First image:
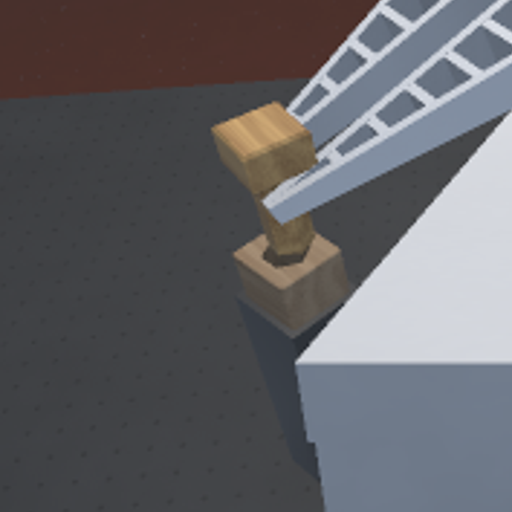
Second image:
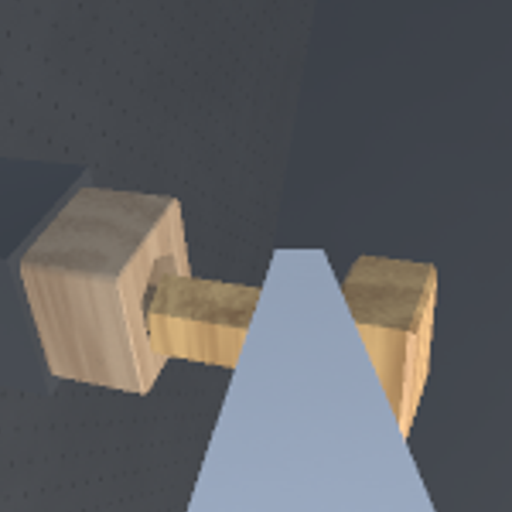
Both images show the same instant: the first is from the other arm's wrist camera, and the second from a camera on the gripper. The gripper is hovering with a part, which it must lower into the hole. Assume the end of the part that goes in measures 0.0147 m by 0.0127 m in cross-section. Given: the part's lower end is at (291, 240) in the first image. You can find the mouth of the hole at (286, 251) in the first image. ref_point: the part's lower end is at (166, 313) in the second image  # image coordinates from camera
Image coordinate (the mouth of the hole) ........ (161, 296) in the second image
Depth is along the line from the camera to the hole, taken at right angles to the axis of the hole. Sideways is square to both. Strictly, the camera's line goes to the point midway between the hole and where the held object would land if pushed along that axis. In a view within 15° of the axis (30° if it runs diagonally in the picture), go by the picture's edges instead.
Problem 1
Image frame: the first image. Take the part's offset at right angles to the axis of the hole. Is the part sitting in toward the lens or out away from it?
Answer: out
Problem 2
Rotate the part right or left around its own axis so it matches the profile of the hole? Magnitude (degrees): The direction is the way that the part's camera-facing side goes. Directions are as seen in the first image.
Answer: 11 degrees right
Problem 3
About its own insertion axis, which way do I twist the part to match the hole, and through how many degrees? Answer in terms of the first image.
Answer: Counterclockwise, through 11 degrees.
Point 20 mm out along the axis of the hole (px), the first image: (272, 201)
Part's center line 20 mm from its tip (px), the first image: (277, 189)
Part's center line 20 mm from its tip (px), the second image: (283, 333)
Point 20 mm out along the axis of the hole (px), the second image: (276, 314)
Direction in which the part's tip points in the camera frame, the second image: [-0.95, -0.15, 0.26]
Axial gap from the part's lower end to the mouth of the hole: 2 mm
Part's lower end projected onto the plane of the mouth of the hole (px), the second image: (154, 311)
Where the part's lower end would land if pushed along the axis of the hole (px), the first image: (293, 245)
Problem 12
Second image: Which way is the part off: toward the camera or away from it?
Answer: Toward the camera, 2 mm.
